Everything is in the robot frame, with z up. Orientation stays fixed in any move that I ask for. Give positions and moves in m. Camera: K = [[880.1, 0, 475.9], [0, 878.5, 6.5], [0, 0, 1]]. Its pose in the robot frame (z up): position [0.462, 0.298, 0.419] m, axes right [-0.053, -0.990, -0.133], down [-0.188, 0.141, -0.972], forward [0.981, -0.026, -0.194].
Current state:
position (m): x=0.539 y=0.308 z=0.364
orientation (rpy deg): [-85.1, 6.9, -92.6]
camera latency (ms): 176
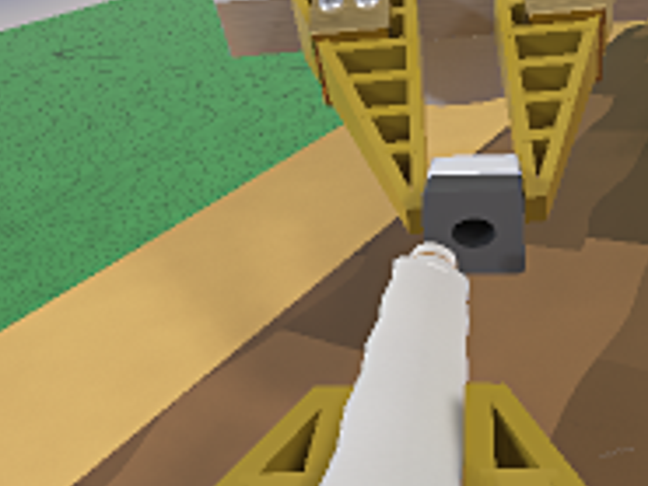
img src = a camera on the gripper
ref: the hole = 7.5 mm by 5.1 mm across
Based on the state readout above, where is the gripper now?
x=0.539 y=0.308 z=0.364
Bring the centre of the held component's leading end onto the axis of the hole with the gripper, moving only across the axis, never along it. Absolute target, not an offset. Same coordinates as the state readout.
x=0.539 y=0.302 z=0.363
